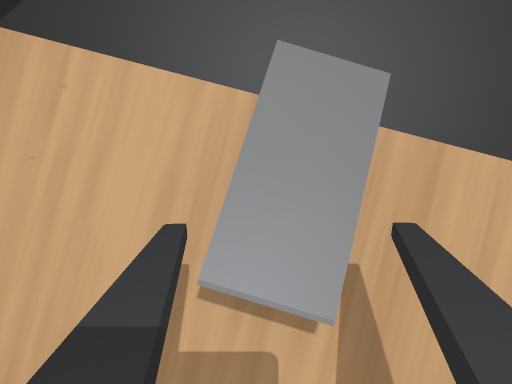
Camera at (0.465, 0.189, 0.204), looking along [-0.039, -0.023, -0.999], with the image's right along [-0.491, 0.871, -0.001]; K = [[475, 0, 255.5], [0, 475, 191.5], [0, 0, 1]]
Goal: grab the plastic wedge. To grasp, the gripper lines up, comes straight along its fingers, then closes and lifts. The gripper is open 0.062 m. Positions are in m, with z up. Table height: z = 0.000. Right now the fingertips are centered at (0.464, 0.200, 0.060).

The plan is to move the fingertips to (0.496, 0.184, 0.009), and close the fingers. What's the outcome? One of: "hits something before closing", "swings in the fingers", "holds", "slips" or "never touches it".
hits something before closing

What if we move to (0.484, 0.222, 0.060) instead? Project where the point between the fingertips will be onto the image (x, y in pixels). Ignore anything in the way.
(324, 324)

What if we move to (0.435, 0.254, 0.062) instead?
(496, 233)
